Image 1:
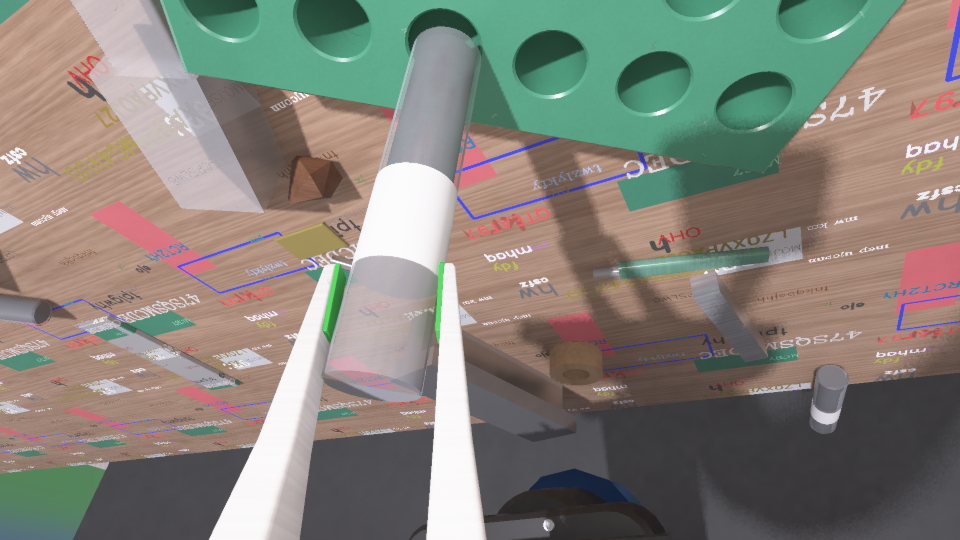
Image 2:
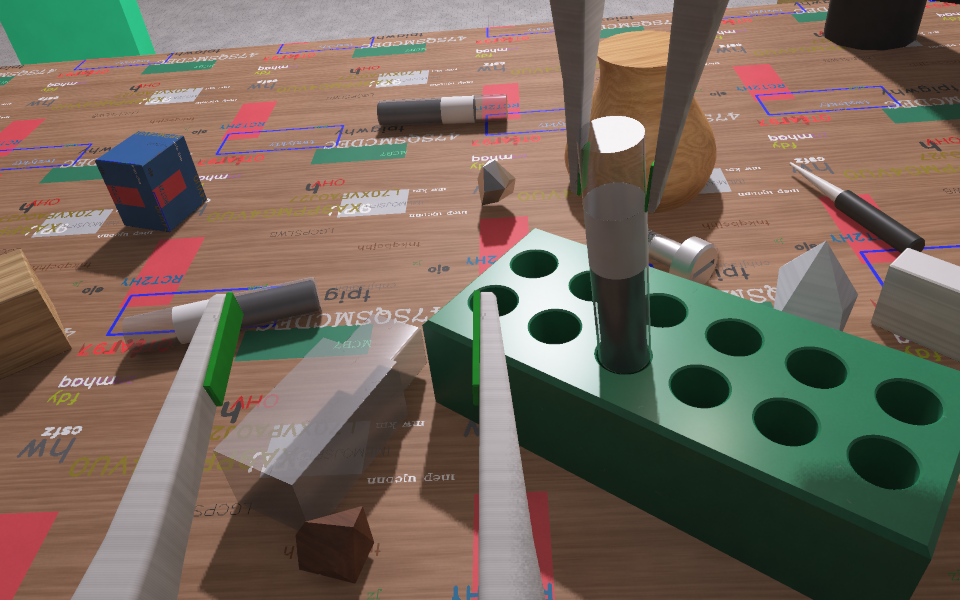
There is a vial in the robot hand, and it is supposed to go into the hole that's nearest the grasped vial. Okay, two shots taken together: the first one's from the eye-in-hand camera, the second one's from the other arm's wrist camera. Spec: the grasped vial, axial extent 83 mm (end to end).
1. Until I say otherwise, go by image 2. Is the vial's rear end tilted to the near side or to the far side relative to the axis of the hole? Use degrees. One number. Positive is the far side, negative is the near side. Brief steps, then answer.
Tip at (624, 355)
50 mm back along its center line: (616, 237)
If it were straight, that would be at (631, 227)
The difference has a component of 9.2 px to the near side
At about 2.0 px/mm, that's 9.2 / 2.0 = 4.6 mm
Its rear end leans asin(4.6 / 50) = 5° that way, so its tip points to the far side
Answer: -5
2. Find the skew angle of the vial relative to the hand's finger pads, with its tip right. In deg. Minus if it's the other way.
7
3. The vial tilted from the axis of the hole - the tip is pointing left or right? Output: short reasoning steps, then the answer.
Tip at (624, 355)
50 mm back along its center line: (616, 237)
If it were straight, that would be at (631, 227)
The difference has a component of 14.1 px left
At about 3.61 px/mm, that's 14.1 / 3.61 = 3.9 mm
Its rear end leans asin(3.9 / 50) = 4° that way, so its tip points right
Answer: right
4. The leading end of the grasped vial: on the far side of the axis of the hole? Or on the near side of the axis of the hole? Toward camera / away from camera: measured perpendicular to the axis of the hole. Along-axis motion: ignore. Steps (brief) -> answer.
Image 2: tip at (624, 355), hole at (623, 354)
Image 1: tip at (447, 54), hole at (443, 46)
Let g be the gap along the axis, d the offset away from image 2's camera, and s the offset to the right in image 2
s ≈ 0.4 mm
In image 2 it looks -0.4 mm out along the axis: 0.73 g + 0.69 d = -0.4
In image 1 it looks 1.6 mm out along the axis: 0.54 g - 0.72 d - 0.44 s = 1.6
Solving: g = 1.0 mm, d = -1.7 mm
Answer: near side
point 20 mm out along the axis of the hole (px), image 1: (433, 97)
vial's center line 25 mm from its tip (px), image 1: (430, 130)
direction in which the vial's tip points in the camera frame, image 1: [0.12, -0.87, 0.48]
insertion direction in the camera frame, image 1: [0.08, -0.81, 0.58]
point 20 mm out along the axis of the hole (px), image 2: (625, 307)
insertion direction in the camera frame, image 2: [0.08, 0.77, 0.63]
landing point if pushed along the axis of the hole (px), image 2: (624, 357)
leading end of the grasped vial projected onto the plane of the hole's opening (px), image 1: (447, 52)
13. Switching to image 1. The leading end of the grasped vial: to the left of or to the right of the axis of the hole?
right
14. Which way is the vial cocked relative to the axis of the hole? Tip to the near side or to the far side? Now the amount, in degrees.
7° to the near side
